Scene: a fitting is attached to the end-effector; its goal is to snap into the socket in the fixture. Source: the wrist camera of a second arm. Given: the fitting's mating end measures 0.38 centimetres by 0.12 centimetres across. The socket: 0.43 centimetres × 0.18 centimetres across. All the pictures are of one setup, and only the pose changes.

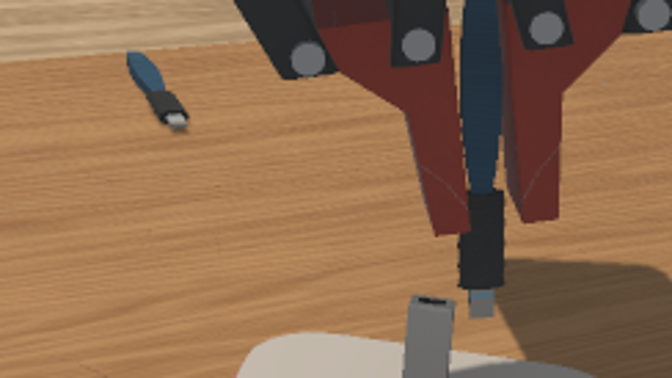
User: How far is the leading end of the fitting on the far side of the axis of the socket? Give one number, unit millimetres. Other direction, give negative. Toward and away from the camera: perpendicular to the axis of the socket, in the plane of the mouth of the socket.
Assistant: -4.1
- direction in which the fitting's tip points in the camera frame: [0.01, 0.95, 0.31]

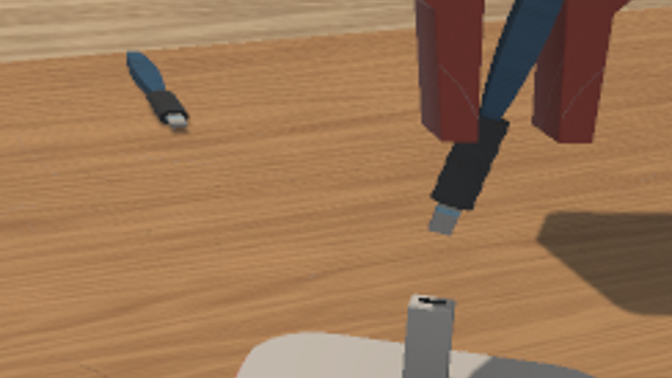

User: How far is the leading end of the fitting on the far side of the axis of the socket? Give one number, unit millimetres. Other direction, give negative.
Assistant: 0.1
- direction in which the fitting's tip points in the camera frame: [-0.37, 0.87, 0.33]

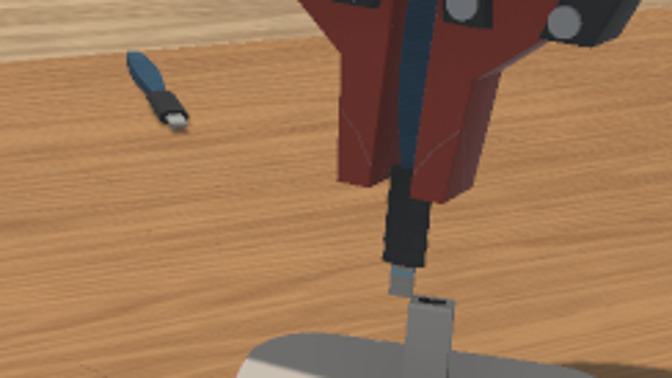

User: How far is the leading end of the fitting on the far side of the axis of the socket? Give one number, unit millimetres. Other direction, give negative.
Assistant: 0.6
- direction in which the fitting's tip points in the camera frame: [-0.09, 0.98, 0.19]

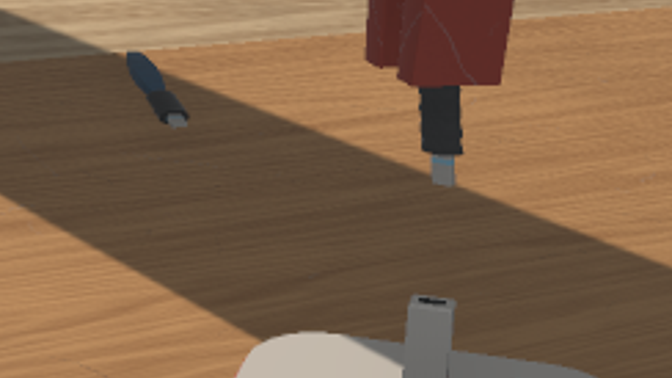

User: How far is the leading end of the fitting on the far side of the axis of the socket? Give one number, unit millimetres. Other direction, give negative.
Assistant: 3.6
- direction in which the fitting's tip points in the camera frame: [0.05, 0.95, 0.30]

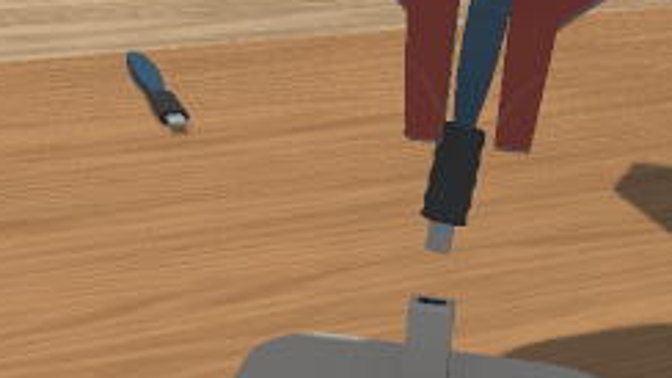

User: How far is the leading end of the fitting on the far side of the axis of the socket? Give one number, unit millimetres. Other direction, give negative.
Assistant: -0.2
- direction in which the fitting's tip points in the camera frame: [-0.20, 0.94, 0.29]

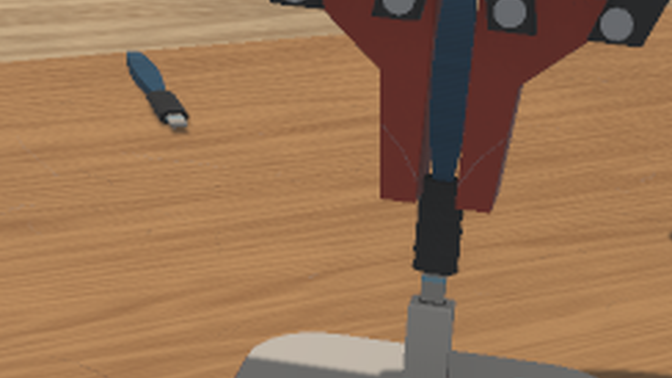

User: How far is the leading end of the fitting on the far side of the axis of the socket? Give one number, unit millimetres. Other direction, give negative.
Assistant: 0.0
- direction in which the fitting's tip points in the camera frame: [-0.08, 0.95, 0.32]
